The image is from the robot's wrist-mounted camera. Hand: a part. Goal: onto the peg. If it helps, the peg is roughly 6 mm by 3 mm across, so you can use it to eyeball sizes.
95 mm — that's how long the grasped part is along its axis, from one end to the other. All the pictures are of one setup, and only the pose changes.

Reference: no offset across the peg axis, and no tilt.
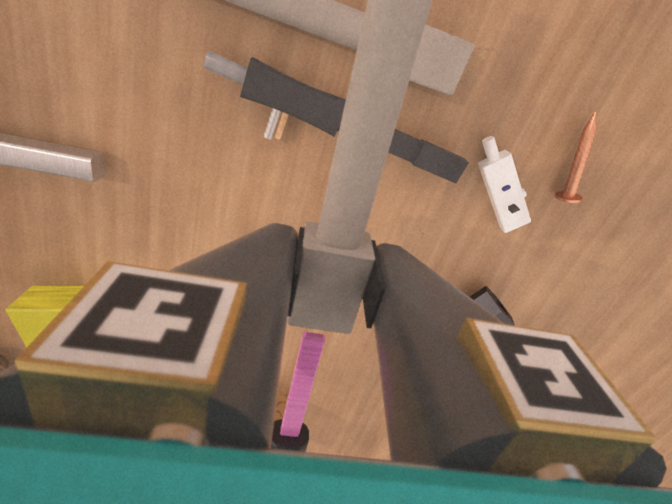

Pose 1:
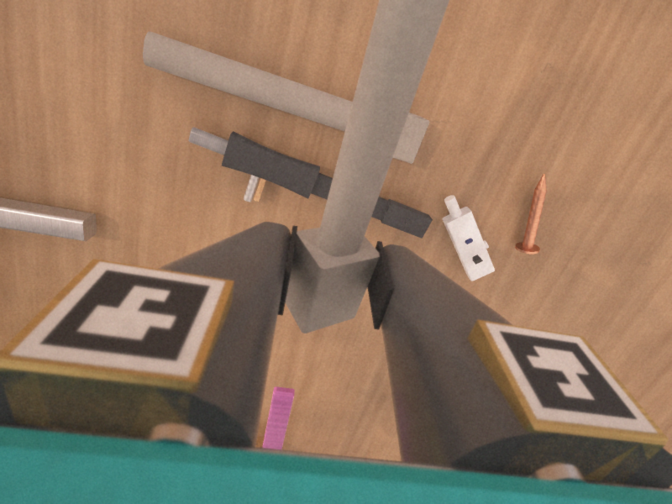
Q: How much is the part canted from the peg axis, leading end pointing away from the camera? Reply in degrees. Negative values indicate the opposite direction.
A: +13

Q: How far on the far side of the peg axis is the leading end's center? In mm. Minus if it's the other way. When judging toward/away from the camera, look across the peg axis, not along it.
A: +2.8

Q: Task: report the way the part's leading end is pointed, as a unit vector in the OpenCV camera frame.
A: [-0.24, 0.75, 0.62]

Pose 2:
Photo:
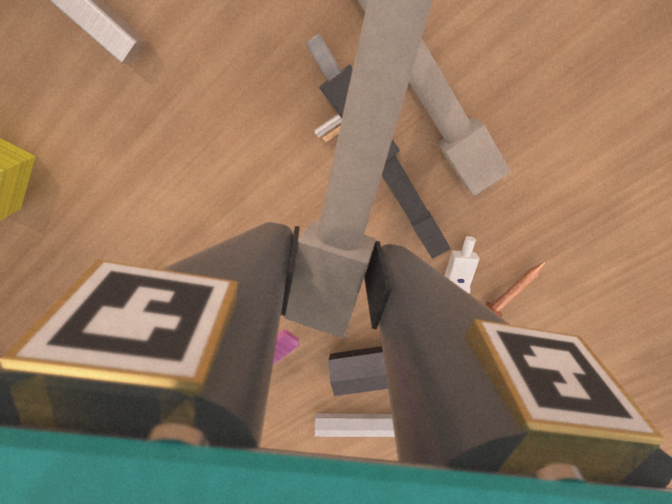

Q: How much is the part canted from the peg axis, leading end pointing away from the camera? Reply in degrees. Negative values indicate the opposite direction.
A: +18

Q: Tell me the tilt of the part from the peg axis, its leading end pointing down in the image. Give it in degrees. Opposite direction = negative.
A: +29

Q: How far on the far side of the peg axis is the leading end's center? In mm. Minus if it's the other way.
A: -3.7

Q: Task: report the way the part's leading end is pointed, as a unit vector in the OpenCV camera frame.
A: [-0.22, 0.84, 0.49]

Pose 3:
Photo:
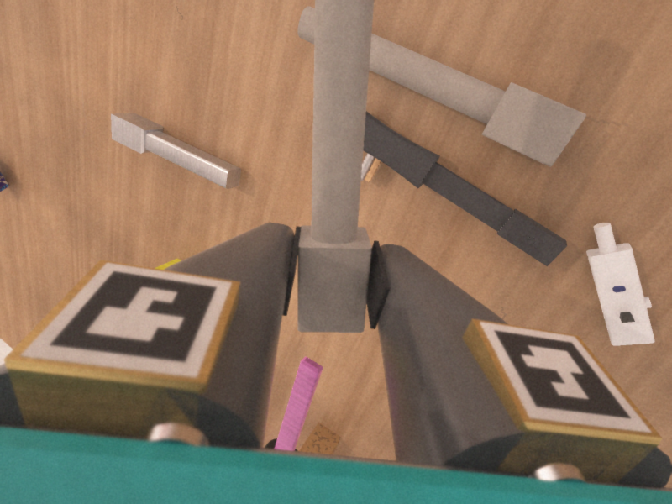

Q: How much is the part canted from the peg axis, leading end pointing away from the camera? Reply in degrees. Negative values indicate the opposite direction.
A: -3

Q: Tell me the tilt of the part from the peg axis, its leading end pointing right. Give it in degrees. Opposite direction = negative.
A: +13

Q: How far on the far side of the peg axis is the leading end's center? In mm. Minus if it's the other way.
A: +1.3

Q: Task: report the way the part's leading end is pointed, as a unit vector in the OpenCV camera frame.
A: [-0.05, 0.91, 0.42]

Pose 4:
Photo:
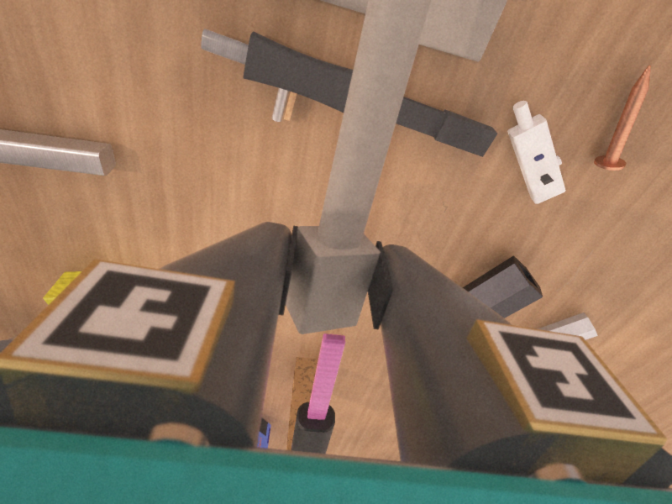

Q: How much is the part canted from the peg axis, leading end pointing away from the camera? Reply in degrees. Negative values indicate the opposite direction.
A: -10

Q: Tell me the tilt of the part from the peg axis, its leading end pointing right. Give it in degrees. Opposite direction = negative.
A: -3

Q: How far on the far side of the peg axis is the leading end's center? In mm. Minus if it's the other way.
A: +1.1

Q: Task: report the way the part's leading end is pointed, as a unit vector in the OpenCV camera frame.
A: [-0.22, 0.84, 0.49]
